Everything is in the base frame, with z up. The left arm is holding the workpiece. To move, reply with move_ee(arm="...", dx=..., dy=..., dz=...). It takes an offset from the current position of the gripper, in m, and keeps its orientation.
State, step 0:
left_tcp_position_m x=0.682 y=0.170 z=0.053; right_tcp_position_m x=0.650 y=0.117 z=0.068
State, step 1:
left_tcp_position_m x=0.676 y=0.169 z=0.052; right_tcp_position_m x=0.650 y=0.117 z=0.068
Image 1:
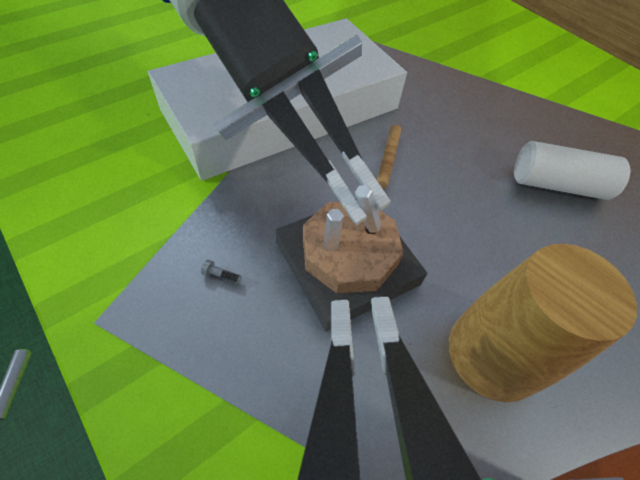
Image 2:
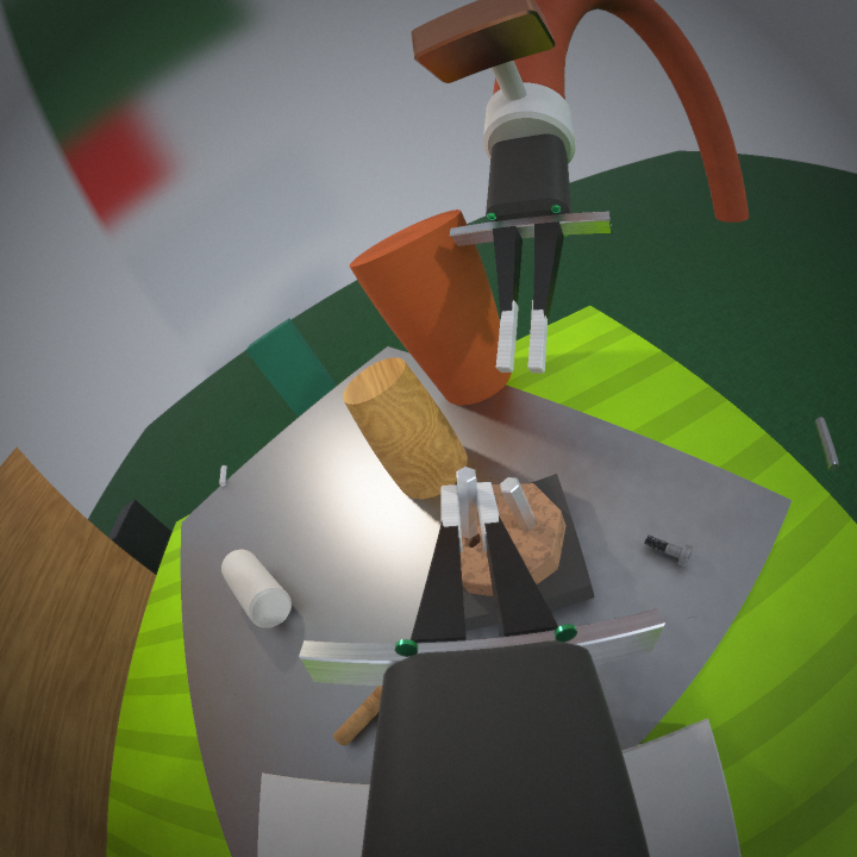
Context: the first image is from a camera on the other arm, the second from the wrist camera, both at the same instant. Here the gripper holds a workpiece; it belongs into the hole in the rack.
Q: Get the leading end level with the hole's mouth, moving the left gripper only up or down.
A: move_ee(arm="left", dx=0.000, dy=0.000, dz=-0.004)
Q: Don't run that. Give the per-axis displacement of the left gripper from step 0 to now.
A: x=-0.006 y=-0.001 z=-0.001
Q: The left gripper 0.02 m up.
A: move_ee(arm="left", dx=0.000, dy=0.000, dz=0.020)
